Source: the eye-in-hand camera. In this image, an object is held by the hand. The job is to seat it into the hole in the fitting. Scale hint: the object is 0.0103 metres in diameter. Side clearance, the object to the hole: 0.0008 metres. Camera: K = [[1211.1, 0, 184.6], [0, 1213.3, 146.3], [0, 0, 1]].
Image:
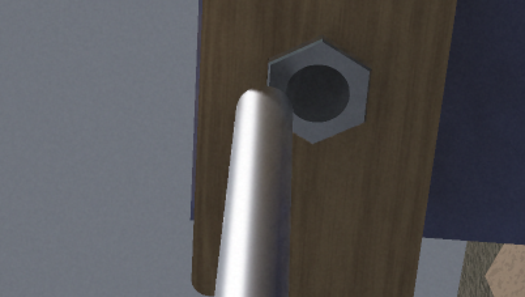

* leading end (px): x=264, y=111
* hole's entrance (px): x=317, y=93
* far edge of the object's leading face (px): x=264, y=136
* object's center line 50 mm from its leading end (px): x=253, y=266
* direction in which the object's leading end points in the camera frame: [0.09, -0.47, 0.88]
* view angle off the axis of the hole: 26°
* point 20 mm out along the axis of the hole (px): x=318, y=144
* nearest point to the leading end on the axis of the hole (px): x=317, y=109
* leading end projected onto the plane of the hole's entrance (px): x=265, y=95
